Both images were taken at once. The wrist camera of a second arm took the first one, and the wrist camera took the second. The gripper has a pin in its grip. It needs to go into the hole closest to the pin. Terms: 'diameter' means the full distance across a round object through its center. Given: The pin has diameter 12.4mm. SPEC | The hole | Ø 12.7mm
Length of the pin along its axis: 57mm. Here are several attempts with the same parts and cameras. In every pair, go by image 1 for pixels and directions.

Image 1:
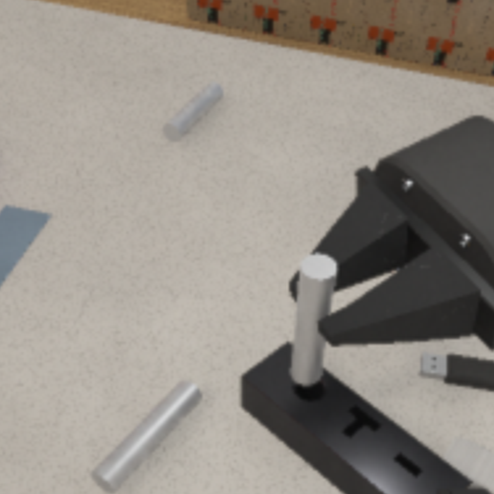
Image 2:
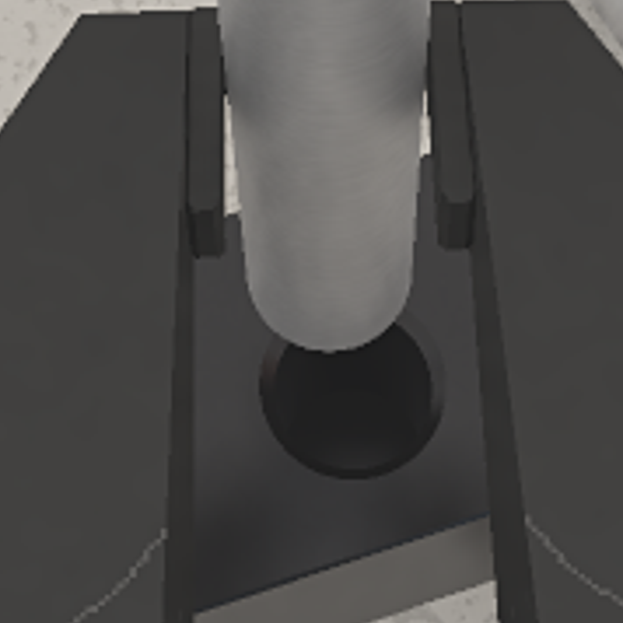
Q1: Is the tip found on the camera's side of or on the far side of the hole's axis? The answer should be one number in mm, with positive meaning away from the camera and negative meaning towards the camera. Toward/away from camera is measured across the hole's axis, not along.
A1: -4

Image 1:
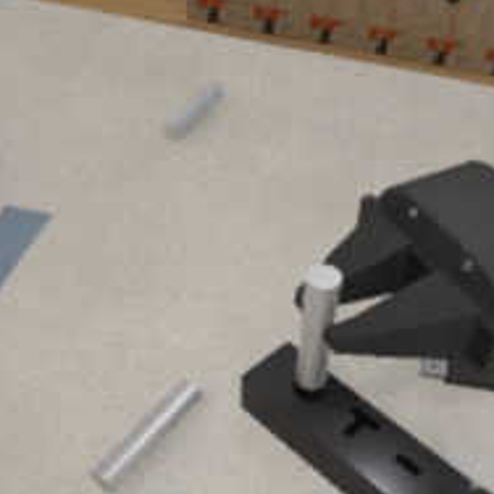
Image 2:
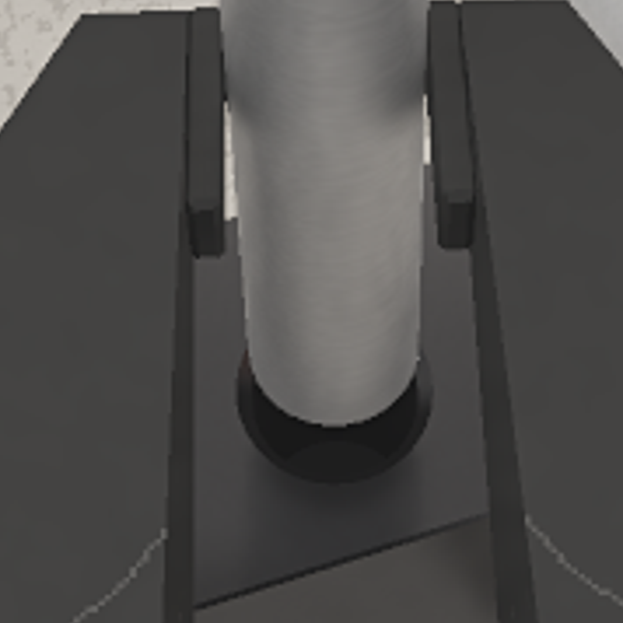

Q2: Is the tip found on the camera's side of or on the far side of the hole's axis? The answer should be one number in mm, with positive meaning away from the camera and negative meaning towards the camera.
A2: 0
